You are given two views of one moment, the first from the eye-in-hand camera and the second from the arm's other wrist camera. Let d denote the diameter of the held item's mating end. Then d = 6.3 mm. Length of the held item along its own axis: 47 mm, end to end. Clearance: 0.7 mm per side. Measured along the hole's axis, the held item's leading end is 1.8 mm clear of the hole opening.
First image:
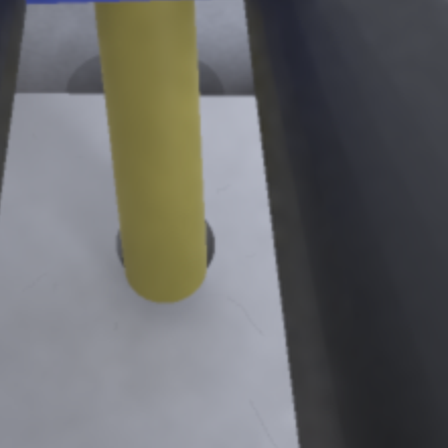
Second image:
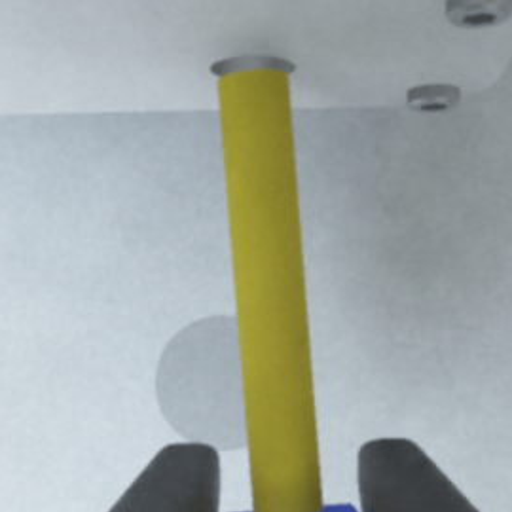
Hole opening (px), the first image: (165, 243)
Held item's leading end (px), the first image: (165, 266)
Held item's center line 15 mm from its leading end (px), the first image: (156, 151)
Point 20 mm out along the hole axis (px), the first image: (170, 90)
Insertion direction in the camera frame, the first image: [-0.01, 0.68, 0.74]
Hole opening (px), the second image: (252, 68)
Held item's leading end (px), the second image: (252, 79)
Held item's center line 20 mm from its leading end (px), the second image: (271, 310)
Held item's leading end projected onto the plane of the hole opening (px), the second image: (252, 58)
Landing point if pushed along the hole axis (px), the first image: (165, 278)
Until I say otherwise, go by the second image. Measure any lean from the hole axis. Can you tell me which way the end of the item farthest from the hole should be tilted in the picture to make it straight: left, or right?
Left
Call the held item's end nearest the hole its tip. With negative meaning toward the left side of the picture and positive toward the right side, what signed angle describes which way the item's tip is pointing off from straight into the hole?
-3.4°
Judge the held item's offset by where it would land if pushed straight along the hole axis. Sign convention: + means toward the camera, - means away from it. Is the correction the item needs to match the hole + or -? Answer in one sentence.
The correction is -.
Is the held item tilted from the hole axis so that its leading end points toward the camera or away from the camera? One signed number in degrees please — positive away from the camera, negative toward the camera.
-0.7
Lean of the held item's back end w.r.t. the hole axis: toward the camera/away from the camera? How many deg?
0.7° away
